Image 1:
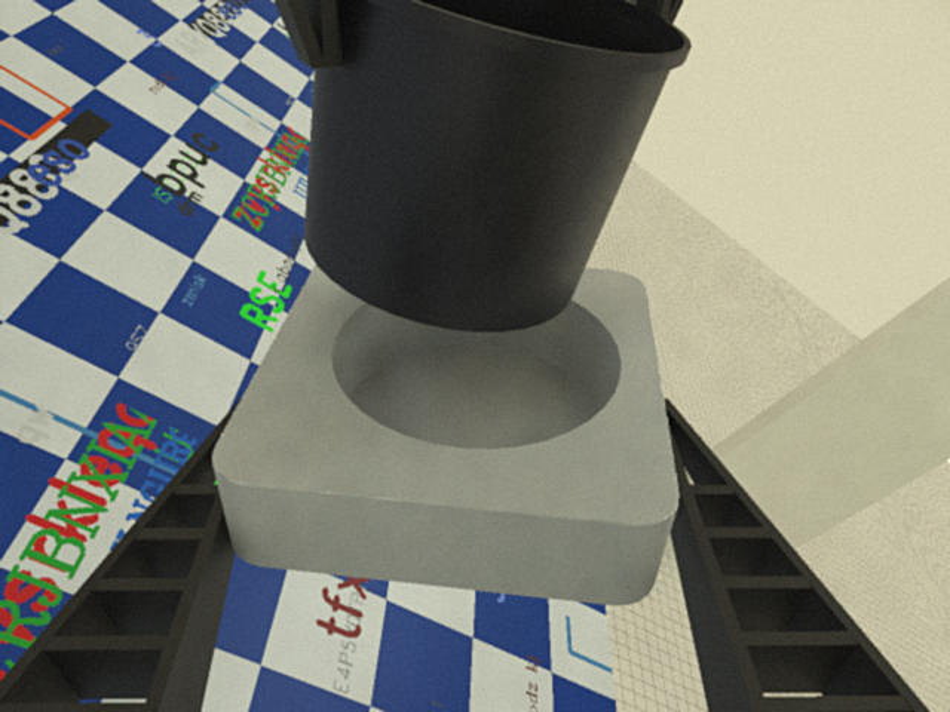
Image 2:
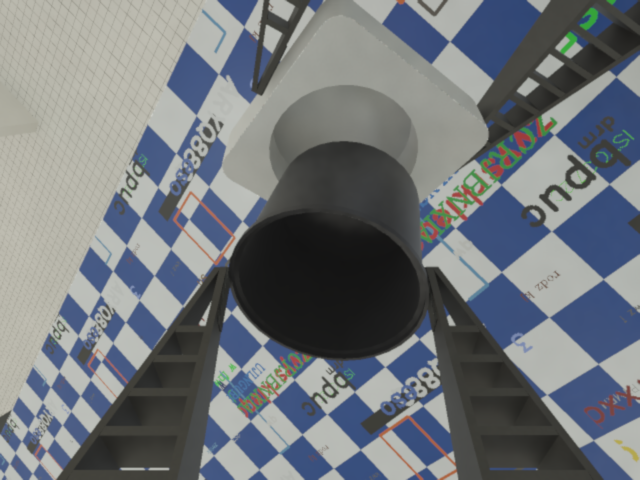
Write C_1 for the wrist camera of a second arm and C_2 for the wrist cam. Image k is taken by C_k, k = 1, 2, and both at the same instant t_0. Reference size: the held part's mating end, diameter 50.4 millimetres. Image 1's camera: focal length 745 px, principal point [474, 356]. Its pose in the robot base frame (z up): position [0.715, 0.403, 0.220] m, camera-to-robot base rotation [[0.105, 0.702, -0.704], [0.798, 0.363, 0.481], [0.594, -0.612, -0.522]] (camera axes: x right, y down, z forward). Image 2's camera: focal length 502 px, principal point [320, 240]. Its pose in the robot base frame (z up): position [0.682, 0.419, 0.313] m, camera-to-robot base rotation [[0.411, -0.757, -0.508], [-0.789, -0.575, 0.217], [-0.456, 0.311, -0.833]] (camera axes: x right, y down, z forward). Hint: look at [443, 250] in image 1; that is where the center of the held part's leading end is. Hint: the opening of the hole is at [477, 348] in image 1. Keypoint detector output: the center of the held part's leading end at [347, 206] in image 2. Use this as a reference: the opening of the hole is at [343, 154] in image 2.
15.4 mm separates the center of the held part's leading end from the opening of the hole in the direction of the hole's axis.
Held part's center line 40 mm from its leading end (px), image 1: [497, 25]
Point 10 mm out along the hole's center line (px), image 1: [479, 303]
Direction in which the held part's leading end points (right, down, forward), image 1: [-0.23, 0.78, 0.57]
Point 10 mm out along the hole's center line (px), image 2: [344, 170]
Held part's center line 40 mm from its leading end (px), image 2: [328, 280]
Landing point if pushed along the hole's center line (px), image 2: [345, 180]
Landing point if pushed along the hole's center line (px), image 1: [442, 320]
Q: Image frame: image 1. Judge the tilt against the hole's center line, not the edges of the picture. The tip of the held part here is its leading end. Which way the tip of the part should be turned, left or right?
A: It should be turned to the right.
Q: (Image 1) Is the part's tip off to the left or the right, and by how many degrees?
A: The left, 11°
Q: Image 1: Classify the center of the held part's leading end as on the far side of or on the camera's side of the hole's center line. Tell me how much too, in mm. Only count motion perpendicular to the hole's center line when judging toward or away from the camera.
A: Far side, 9.2 mm
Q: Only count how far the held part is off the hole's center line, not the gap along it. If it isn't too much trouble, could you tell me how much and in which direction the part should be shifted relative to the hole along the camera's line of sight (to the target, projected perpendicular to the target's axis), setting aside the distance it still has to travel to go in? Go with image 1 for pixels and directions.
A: 9.2 mm toward the camera
